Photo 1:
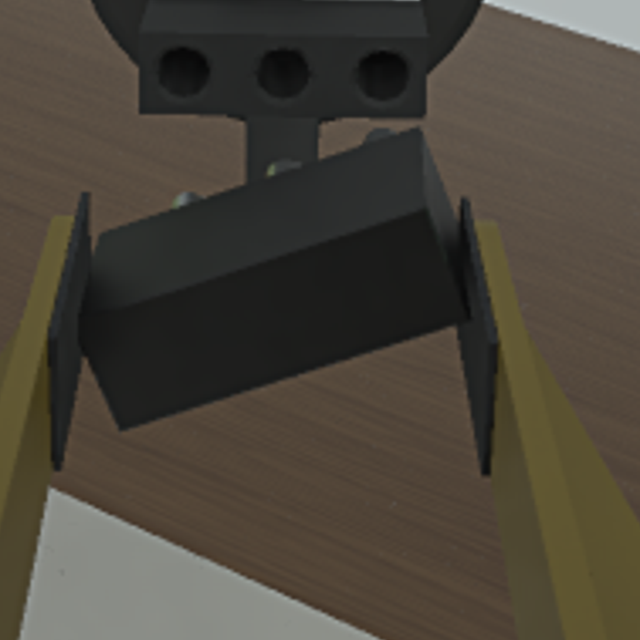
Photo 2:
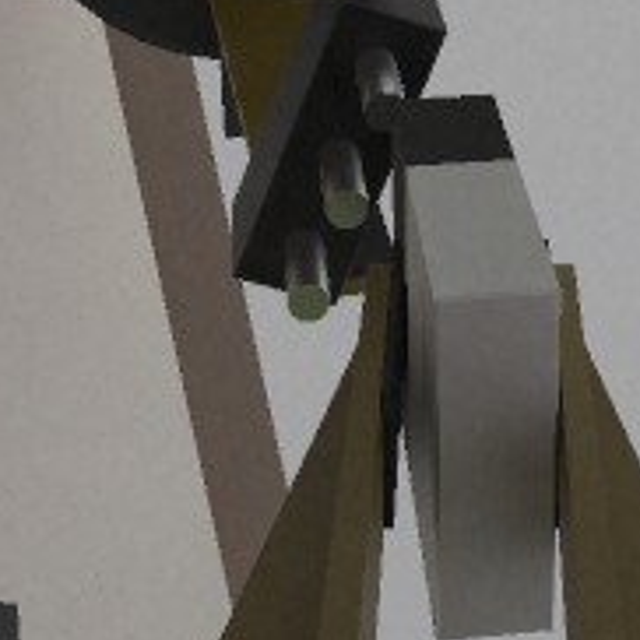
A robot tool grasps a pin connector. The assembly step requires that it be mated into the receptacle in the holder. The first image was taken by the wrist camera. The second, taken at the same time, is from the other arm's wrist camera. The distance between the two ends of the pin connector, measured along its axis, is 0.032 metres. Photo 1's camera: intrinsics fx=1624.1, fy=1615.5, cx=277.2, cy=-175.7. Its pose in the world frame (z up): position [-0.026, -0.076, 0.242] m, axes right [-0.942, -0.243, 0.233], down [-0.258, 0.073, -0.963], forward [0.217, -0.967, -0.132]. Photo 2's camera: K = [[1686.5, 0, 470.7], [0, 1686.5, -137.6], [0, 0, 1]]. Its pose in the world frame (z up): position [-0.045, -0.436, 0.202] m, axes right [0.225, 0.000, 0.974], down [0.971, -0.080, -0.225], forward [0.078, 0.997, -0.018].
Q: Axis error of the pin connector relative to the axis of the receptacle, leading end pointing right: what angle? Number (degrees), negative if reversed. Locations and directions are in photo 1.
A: 2

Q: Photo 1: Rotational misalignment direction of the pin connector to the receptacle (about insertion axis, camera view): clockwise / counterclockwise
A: counterclockwise

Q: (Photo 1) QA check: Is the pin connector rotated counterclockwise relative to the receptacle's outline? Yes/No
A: Yes

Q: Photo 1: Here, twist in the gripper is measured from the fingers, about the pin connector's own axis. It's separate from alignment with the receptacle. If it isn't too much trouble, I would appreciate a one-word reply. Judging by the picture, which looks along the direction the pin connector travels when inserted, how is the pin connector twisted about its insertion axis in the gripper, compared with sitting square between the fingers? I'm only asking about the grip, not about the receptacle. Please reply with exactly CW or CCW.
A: CCW

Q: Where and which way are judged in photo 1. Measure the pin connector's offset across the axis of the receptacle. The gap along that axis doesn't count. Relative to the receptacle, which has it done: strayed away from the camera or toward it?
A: away

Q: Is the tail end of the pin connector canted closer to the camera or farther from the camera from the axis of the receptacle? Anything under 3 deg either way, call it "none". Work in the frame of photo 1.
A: none
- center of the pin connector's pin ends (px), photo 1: (285, 178)
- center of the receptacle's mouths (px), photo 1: (282, 76)
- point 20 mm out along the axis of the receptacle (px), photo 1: (279, 143)
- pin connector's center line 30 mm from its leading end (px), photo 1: (270, 309)
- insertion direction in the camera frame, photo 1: [0.02, -0.21, 0.98]
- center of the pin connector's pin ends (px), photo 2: (347, 209)
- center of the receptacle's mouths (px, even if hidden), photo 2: (443, 246)
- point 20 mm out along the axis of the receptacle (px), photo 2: (422, 157)
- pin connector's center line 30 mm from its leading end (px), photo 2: (330, 99)
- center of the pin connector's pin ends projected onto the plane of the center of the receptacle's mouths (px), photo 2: (352, 247)
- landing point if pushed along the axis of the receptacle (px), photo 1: (286, 150)
